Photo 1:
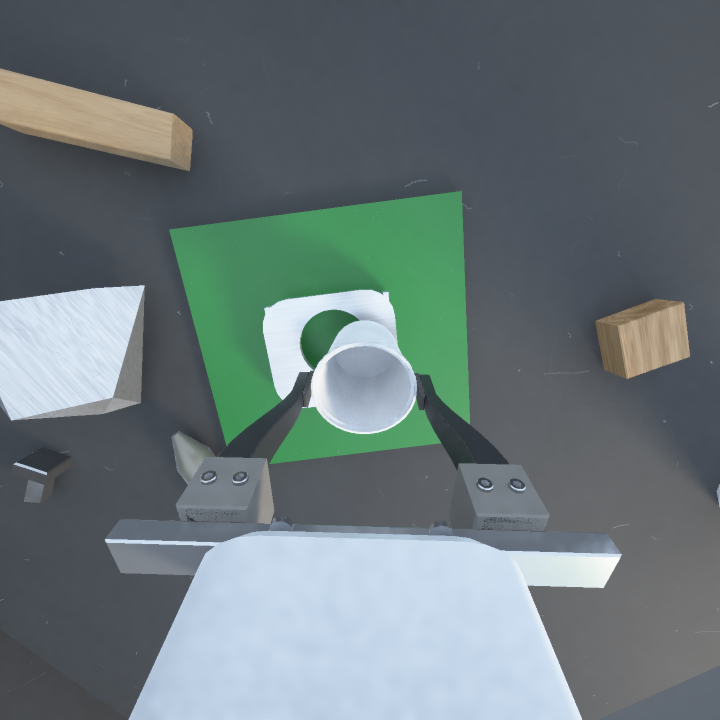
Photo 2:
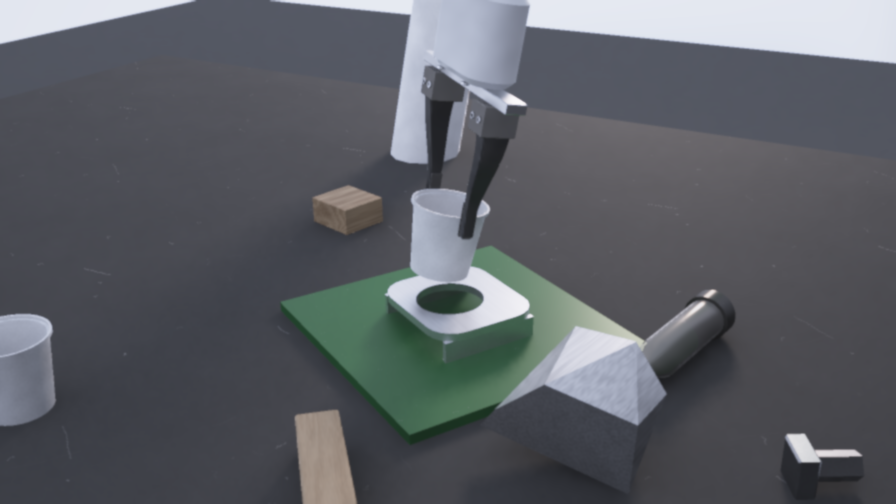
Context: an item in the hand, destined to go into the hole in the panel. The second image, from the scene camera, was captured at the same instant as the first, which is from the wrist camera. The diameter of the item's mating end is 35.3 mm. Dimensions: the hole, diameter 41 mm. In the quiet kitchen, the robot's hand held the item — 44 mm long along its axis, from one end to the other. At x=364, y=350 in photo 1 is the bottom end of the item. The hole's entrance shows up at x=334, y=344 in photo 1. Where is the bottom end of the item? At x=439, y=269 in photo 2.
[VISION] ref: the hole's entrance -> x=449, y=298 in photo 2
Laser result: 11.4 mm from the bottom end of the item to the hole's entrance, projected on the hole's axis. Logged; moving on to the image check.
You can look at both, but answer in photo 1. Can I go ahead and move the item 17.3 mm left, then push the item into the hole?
No. Tilt the item's tail end 2 degrees right and 10 degrees up in the image, pivoting on its leading end. Then make that move, and guide it straight in.
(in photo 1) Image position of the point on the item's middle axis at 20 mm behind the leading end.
x=364, y=366
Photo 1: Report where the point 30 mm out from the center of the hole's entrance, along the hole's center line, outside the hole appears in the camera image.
x=331, y=358
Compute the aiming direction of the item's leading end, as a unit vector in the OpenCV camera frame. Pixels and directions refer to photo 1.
[0.02, -0.44, 0.90]
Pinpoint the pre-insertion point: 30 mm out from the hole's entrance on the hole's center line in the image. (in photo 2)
x=449, y=252
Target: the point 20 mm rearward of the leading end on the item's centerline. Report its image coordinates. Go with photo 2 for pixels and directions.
x=444, y=239
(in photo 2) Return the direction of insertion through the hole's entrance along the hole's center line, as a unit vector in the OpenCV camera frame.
[0.01, 0.91, 0.40]
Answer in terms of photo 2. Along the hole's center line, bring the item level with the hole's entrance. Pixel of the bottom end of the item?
x=439, y=286
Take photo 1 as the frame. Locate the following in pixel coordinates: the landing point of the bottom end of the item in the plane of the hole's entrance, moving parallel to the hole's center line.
x=364, y=345
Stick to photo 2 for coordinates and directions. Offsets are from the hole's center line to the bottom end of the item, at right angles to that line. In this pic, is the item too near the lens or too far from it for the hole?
Too far
